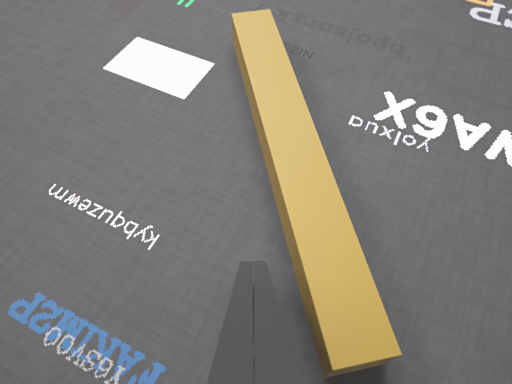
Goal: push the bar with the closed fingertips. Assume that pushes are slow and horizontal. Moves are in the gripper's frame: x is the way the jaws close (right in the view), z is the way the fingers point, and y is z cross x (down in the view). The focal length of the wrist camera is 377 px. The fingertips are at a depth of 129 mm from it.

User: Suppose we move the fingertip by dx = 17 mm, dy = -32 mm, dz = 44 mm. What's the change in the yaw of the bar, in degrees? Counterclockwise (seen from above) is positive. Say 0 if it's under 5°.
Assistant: 8
